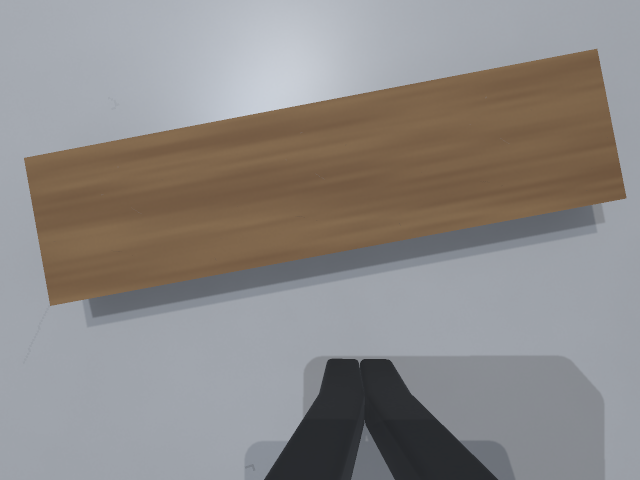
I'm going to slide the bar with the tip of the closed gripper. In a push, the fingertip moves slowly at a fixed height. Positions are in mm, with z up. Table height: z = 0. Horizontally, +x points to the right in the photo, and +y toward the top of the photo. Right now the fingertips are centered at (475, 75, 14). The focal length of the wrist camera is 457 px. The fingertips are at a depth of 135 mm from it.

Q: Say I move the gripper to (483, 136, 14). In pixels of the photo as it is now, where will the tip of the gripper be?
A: (387, 169)

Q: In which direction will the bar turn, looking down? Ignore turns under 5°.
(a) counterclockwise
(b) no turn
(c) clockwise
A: a

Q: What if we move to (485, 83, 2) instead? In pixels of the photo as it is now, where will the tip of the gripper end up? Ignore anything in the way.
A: (387, 340)
